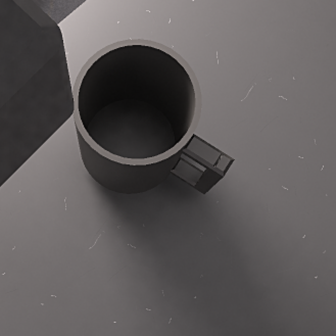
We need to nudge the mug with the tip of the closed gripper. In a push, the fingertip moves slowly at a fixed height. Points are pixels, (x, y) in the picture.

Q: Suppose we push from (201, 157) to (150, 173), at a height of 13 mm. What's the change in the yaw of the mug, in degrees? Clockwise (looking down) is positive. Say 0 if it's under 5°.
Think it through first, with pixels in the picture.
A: In the picture, it goes mostly left.
The center of mass is at (140, 133). Projected to the push's height, it's at (138, 145).
The push's line passes below the center of mass.
Pushing left, below the center of mass, turns it clockwise.
Answer: 33
